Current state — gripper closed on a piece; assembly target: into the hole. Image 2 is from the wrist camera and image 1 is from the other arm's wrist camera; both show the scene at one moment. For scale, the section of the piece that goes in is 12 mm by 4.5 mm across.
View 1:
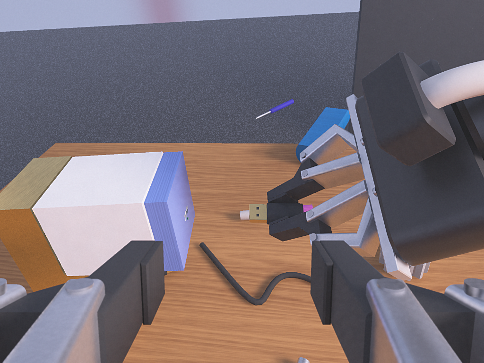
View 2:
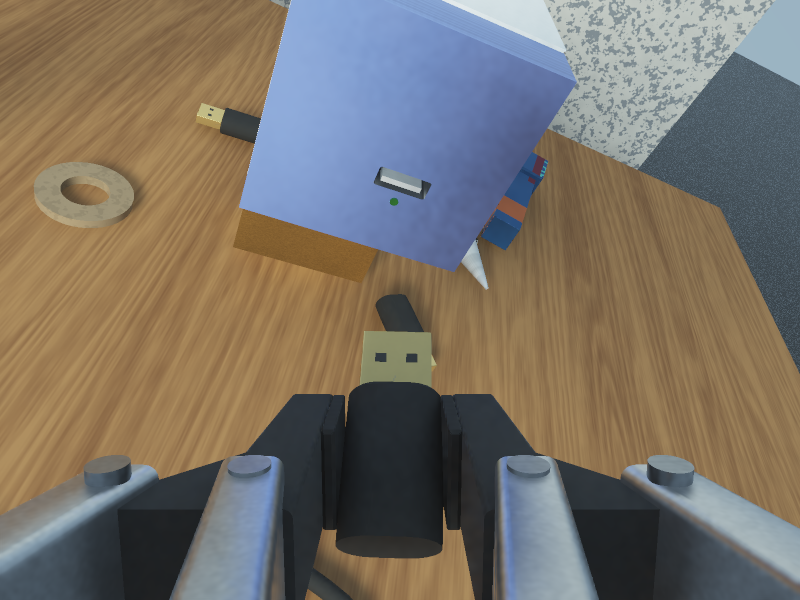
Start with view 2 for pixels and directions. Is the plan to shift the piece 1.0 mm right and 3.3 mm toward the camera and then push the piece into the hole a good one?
Not yet. Swing the piece's tail end 5° toward the camera, pivoting on its leading end. Turn it 22° clockwise, as seen from its tail end. Then make that move, and guide it straight in.
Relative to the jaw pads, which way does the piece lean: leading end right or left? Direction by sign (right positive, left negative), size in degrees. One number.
+2
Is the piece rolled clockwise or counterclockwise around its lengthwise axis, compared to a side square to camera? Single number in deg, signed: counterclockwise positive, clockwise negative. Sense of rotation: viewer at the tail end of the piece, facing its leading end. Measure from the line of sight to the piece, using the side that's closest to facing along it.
+2
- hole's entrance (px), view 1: [186, 212]
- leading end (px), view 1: [249, 213]
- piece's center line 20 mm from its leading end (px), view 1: [278, 213]
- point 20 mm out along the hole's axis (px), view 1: [215, 211]
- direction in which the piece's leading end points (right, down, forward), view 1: [-1.00, -0.02, 0.01]
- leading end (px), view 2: [397, 338]
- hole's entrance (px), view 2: [402, 183]
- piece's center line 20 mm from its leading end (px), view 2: [393, 441]
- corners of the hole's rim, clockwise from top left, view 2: [380, 166], [432, 183], [423, 200], [372, 183]
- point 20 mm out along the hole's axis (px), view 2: [402, 241]
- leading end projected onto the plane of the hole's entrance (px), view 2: [398, 195]
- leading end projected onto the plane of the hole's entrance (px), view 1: [187, 216]
